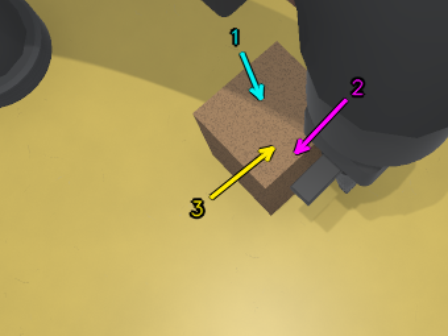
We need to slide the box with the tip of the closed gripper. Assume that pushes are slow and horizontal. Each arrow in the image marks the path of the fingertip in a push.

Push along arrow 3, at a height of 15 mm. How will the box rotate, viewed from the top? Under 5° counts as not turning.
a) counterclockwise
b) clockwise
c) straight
c
